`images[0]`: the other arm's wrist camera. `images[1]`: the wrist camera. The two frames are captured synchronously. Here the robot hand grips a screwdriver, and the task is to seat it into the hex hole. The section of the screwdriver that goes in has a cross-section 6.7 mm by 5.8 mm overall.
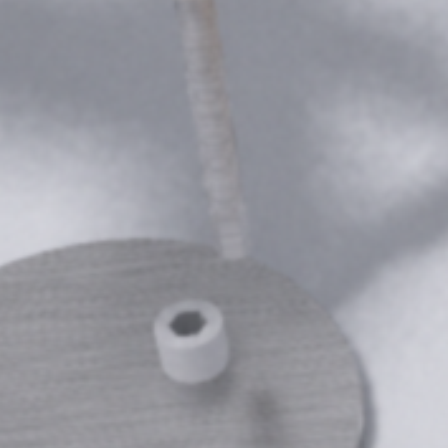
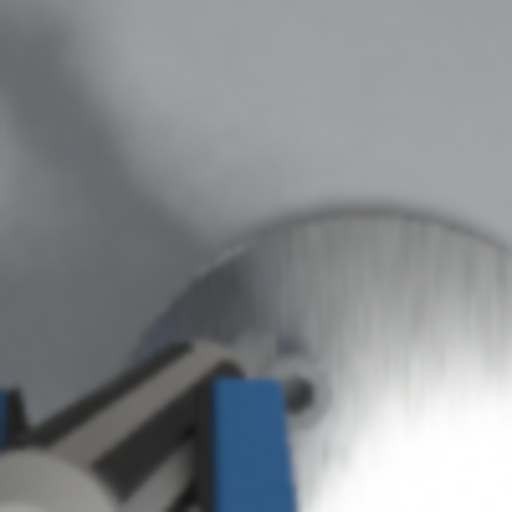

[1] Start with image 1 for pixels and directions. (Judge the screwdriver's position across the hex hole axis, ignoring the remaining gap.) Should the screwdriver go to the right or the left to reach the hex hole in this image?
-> The left
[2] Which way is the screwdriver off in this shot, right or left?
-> It's off to the right.
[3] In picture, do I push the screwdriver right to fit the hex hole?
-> No
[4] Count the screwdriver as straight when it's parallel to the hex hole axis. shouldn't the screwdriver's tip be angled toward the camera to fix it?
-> no
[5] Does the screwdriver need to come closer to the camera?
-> Yes.
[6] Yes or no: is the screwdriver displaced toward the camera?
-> No
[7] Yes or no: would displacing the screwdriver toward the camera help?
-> Yes
